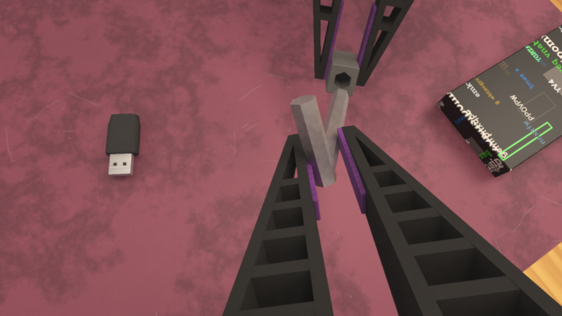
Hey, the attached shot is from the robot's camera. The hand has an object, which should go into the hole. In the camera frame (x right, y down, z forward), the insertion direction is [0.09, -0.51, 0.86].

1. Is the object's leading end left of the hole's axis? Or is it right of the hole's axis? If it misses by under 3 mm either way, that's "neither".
neither
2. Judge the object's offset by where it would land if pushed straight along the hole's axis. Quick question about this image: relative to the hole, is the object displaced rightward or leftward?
It's displaced leftward.
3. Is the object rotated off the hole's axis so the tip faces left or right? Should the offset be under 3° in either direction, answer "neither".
Right
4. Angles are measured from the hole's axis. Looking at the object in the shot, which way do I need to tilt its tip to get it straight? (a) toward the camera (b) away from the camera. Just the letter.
a
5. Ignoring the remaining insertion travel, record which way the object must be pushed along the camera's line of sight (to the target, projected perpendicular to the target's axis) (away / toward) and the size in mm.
Toward, 4.3 mm
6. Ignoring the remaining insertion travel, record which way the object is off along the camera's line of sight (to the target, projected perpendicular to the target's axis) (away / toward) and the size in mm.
Away, 4.3 mm
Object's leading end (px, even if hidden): [340, 95]
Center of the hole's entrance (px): [342, 80]
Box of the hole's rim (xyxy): [334, 72, 351, 88]
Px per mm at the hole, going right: 2.4
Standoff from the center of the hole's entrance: 6.2 mm
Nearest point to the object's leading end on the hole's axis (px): [343, 85]
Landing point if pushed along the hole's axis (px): [339, 90]
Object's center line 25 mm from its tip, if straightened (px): [344, 120]
